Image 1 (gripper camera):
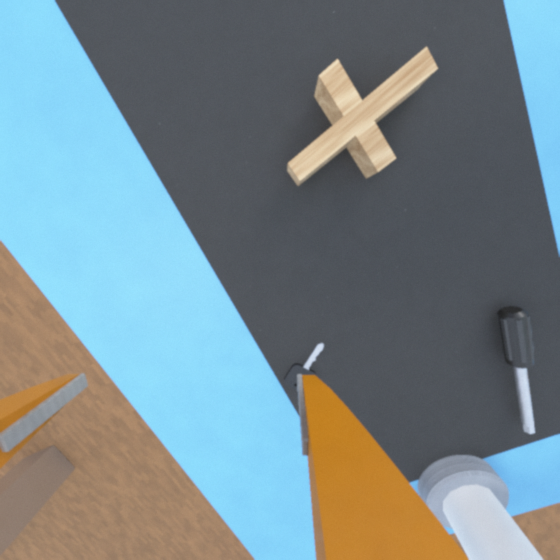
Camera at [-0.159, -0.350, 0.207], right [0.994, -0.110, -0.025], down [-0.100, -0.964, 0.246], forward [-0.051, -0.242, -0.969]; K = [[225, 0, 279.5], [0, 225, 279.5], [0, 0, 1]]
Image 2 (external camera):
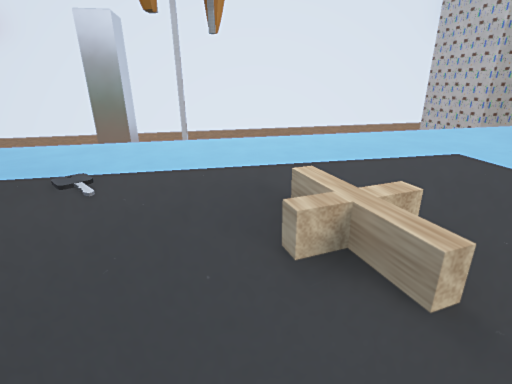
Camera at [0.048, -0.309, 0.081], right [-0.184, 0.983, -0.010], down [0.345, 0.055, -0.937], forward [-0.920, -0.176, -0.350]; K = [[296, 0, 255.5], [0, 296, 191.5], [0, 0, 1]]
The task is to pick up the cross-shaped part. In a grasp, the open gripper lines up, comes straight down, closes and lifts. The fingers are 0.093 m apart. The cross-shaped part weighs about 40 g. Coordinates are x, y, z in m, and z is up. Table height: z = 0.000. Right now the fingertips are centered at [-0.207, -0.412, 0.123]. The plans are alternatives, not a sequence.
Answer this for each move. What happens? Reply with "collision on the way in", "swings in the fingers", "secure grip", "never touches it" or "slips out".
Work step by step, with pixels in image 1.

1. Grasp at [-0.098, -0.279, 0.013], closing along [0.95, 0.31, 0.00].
Open fingertips: [299, 144] and [418, 84]
Their height above the table: 0.013 m
Way in: a finger hits the cross-shaped part at [430, 67].
Answer: collision on the way in

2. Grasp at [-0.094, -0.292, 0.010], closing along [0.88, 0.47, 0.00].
Open fingertips: [310, 173] and [417, 96]
Their height above the table: 0.010 m
Way in: a finger hits the cross-shaped part at [310, 166].
Answer: collision on the way in
